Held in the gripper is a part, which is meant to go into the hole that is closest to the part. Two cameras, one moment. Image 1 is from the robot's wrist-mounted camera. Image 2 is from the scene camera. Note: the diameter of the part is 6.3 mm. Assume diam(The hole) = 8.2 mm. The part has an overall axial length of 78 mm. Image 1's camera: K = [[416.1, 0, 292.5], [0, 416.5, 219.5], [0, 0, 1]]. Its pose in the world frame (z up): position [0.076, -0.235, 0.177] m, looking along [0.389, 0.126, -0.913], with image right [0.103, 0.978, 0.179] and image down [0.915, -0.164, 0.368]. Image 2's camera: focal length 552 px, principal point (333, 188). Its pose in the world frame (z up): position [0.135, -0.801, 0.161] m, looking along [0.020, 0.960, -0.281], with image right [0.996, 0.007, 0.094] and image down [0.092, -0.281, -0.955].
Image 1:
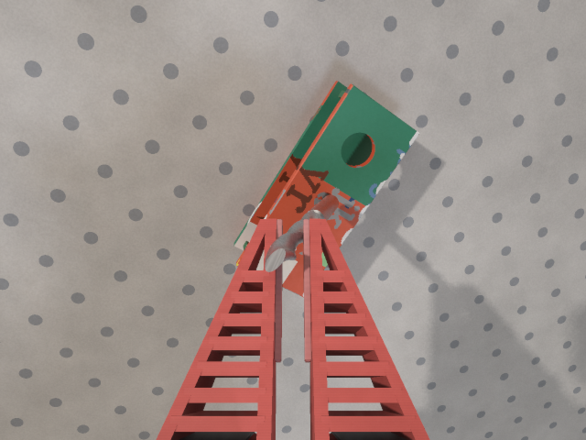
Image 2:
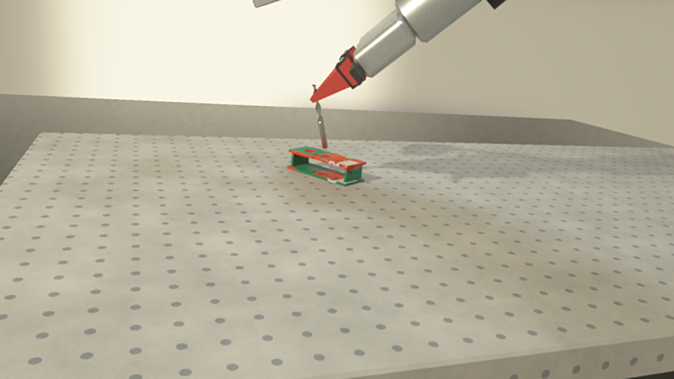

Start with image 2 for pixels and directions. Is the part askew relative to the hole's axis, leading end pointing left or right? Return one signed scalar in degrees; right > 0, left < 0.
13
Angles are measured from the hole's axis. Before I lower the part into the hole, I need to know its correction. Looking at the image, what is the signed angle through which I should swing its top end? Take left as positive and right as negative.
-13°
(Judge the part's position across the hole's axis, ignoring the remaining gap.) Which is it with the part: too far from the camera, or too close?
Too far from the camera, 1 mm.
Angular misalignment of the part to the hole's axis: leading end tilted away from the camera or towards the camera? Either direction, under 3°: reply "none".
away
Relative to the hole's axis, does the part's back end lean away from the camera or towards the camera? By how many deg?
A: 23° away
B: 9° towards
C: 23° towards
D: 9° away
C
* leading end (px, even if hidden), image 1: (330, 202)
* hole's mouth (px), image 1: (323, 201)
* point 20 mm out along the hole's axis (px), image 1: (337, 219)
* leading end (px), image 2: (325, 147)
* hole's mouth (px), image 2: (326, 155)
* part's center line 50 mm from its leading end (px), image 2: (318, 108)
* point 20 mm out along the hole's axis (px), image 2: (328, 137)
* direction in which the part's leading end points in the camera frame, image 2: [0.14, 0.77, 0.62]
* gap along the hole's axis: 0.9 cm
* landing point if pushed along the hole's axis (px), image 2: (324, 155)
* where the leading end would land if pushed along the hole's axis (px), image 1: (325, 195)
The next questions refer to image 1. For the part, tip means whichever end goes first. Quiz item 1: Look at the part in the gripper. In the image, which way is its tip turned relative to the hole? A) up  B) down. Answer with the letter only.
B
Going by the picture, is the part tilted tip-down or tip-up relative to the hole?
tip-down
